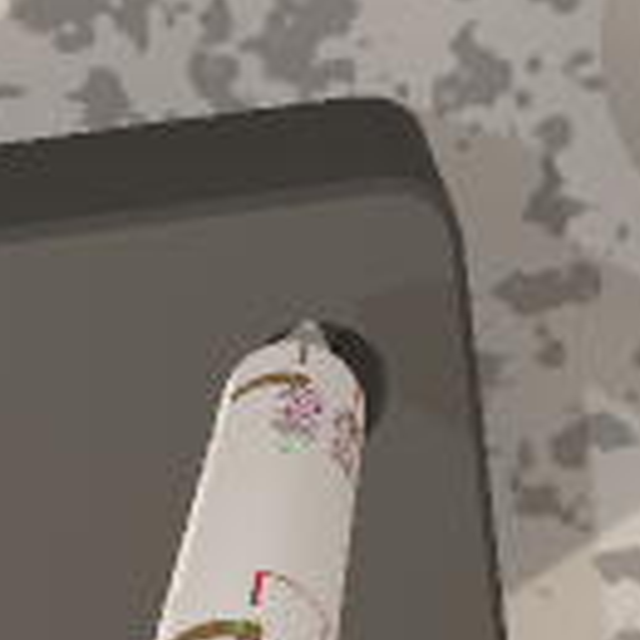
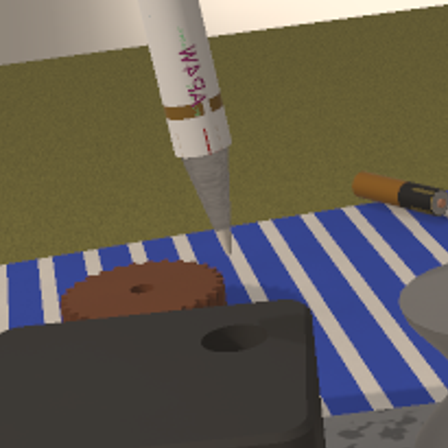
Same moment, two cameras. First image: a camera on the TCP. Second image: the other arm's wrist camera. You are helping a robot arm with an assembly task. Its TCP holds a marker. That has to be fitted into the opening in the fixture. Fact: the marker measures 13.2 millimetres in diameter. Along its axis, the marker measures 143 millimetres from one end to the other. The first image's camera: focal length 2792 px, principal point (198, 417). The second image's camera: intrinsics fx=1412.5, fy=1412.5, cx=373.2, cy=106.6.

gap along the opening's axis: 16.0 mm
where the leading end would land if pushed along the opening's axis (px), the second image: (236, 317)
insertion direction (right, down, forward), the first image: [-0.01, -0.31, 0.95]
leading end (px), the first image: (309, 326)

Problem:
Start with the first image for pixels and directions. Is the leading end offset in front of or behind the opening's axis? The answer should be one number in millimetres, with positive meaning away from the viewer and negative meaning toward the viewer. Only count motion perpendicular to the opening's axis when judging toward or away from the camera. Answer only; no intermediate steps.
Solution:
-12.1

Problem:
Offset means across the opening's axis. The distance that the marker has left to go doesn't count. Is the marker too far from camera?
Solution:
No
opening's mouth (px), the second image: (234, 338)
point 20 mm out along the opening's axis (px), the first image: (326, 450)
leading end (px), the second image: (228, 254)
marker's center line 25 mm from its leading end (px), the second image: (204, 153)
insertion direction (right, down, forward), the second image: [0.09, 0.97, 0.24]
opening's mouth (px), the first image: (316, 390)
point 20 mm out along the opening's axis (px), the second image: (224, 255)
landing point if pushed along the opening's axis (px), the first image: (302, 284)

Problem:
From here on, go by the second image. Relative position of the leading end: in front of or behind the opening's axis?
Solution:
behind

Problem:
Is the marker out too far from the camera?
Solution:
Yes

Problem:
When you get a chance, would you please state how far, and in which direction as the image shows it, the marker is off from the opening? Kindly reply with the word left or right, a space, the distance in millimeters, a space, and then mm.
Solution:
right 1.0 mm

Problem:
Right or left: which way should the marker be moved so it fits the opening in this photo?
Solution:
left
